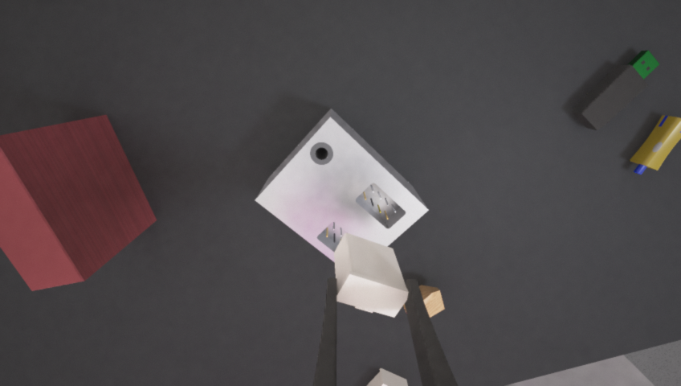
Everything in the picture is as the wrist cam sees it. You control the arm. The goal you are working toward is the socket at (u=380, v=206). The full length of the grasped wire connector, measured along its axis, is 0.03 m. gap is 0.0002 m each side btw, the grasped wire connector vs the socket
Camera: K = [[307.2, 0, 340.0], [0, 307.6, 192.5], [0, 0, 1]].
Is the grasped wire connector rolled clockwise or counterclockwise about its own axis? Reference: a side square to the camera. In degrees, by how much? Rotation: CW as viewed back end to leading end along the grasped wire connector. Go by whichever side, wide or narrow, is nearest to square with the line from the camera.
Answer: 36° clockwise
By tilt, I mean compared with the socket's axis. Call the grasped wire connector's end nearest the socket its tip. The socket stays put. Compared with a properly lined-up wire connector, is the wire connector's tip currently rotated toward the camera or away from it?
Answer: The tip is rotated 6° toward the camera.
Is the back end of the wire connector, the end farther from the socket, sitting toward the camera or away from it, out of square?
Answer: Away from it
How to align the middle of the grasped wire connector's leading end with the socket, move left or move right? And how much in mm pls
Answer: 14.5 mm right
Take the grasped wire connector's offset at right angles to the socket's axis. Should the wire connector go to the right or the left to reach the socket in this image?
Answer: The right
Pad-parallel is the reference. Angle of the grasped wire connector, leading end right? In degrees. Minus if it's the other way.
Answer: -3
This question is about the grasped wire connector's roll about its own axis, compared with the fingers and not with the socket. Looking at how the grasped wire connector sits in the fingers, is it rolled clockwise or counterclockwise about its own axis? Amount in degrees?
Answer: 23° clockwise
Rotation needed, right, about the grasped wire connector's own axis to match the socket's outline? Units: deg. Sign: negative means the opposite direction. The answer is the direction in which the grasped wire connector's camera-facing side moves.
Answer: 19
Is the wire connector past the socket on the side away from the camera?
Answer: Yes
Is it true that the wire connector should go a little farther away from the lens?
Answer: No
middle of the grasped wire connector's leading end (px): (363, 251)
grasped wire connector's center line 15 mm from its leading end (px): (367, 272)
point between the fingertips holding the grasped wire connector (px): (370, 287)
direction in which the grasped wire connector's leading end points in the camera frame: [-0.06, -0.46, 0.89]
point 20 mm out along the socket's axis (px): (386, 223)
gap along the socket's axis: 26.2 mm
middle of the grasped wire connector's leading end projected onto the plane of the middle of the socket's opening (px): (359, 226)
